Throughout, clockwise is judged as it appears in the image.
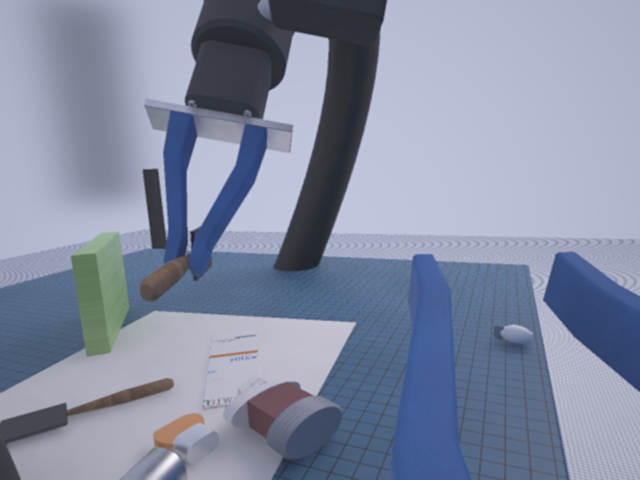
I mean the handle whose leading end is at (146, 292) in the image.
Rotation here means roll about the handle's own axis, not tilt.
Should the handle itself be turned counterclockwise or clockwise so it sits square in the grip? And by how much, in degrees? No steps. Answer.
Clockwise, 10°

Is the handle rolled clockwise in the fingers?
No

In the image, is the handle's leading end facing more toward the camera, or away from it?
Toward
